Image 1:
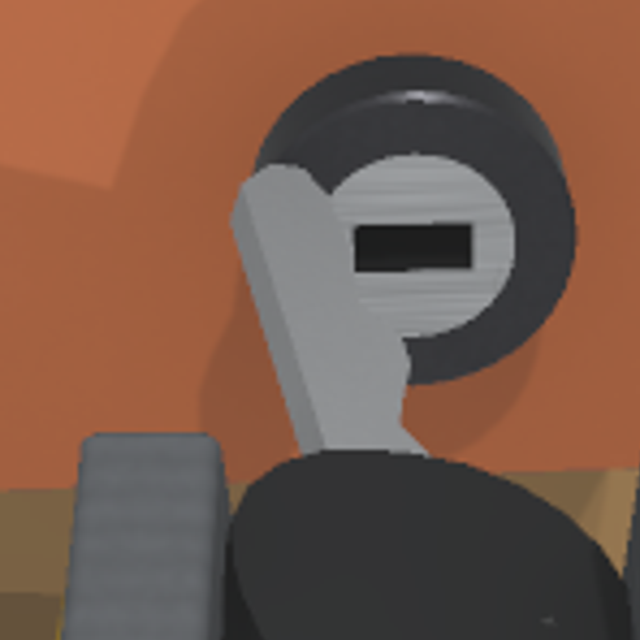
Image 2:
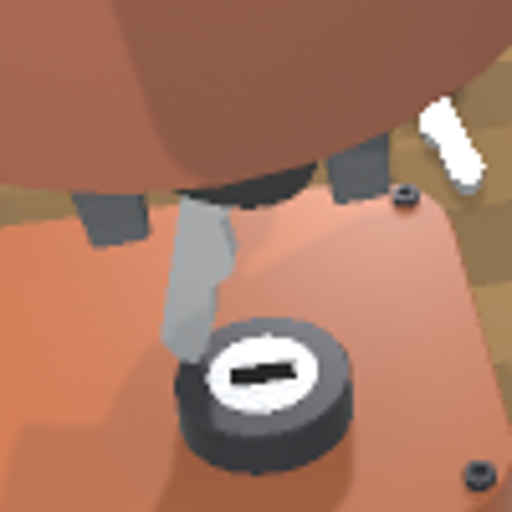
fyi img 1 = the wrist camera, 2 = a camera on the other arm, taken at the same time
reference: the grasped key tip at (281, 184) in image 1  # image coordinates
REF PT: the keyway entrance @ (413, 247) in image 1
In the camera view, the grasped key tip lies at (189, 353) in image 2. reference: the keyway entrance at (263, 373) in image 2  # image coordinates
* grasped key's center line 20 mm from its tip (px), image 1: (349, 380)
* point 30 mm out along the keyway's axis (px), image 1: (447, 510)
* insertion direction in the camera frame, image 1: [-0.07, -0.53, 0.84]
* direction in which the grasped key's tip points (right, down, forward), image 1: [-0.24, -0.63, 0.73]
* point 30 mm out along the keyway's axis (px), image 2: (244, 181)
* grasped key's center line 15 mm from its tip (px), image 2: (202, 271)
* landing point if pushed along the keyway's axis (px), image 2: (189, 355)
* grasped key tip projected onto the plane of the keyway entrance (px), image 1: (281, 180)
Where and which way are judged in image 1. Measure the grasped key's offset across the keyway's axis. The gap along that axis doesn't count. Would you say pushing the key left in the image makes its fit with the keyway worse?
Yes
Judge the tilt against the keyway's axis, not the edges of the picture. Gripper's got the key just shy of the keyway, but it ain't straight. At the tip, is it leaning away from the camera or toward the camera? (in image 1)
Toward
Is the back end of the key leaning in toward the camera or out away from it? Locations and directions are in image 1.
away
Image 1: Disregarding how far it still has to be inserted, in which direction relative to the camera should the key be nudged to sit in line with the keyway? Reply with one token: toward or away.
away
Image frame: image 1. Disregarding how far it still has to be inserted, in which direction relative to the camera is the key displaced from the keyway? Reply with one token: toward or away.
toward
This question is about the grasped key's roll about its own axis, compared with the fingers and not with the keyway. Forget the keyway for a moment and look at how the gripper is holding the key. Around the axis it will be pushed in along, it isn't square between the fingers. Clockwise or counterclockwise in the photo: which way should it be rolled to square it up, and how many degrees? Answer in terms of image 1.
counterclockwise, 19 degrees
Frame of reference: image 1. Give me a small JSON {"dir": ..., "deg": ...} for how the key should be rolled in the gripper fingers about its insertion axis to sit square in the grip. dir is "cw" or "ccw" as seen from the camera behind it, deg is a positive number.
{"dir": "ccw", "deg": 19}
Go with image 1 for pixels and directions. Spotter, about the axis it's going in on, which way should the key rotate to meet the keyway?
Counterclockwise
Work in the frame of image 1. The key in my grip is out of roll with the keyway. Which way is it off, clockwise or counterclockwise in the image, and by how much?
Clockwise, by 17°.
